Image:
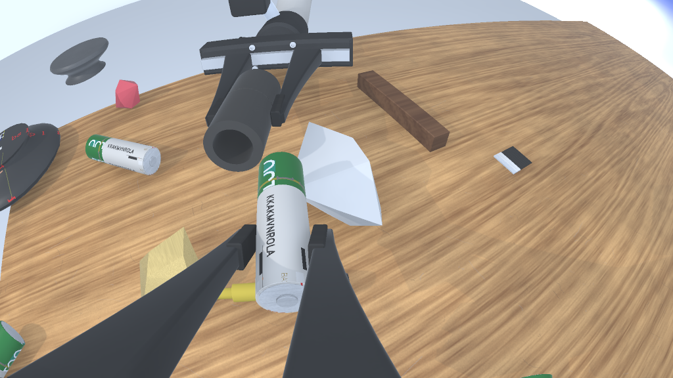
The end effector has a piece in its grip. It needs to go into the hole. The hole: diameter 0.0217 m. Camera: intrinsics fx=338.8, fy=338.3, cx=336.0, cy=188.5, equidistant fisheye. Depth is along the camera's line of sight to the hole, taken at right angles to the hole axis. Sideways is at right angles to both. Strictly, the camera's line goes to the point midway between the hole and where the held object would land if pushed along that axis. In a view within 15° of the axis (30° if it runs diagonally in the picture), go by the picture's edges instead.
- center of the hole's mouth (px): (232, 147)
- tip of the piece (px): (280, 169)
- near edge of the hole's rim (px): (237, 130)
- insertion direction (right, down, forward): [0.00, -0.67, 0.74]
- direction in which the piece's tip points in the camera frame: [-0.14, -0.66, 0.74]
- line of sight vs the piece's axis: 38 deg
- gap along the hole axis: 11.7 mm
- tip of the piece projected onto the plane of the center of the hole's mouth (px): (283, 154)
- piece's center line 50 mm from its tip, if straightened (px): (264, 253)
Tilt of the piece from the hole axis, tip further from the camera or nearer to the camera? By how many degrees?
further, 3 deg
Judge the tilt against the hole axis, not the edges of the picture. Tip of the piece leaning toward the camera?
No
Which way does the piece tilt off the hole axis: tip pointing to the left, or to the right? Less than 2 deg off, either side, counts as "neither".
left
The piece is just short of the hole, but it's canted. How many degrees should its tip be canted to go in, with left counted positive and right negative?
-8°
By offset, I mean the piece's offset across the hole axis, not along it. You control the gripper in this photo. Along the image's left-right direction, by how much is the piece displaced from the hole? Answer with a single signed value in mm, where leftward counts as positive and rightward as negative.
-25.9 mm
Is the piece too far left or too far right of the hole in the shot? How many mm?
Right, 25.9 mm
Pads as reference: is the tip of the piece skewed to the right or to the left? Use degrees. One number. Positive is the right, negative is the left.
-8
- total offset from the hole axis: 26.5 mm
